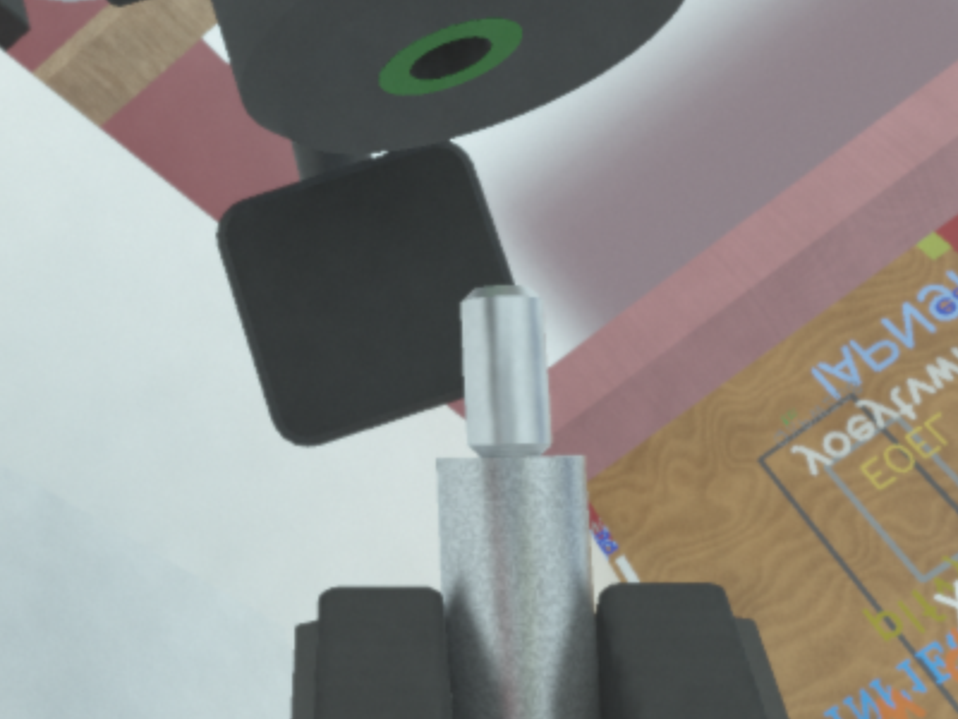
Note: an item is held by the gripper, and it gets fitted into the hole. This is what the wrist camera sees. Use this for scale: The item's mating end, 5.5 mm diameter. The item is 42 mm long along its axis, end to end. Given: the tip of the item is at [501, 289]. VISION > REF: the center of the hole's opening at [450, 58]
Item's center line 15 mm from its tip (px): [512, 520]
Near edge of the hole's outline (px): [445, 42]
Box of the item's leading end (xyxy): [472, 285, 530, 293]
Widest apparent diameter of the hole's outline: 87 px
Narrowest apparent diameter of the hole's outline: 32 px
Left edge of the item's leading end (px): [472, 290]
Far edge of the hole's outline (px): [455, 73]
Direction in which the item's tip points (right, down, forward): [-0.02, -0.98, 0.22]
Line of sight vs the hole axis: 68 degrees
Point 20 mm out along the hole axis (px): [550, 330]
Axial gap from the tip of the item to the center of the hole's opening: 16.1 mm
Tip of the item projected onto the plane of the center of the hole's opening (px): [425, 79]
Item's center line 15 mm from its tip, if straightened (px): [580, 510]
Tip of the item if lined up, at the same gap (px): [530, 273]
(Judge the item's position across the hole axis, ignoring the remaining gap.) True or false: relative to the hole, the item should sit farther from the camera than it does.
False
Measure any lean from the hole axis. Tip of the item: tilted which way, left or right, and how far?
17° to the right
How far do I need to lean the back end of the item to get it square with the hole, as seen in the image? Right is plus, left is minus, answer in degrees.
17°
